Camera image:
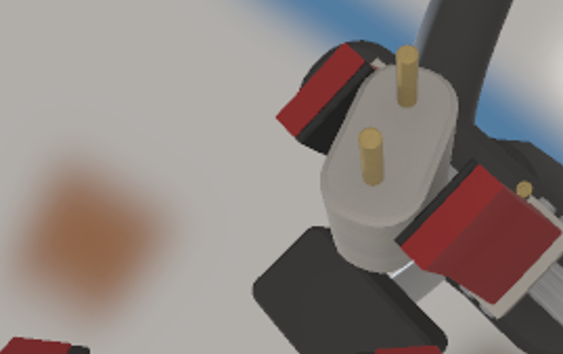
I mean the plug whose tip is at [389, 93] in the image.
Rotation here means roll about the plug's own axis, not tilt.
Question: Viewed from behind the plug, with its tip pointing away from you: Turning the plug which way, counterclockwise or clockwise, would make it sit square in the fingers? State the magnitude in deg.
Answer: Counterclockwise, 26°
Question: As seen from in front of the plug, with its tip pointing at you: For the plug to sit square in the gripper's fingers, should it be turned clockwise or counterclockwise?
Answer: Clockwise
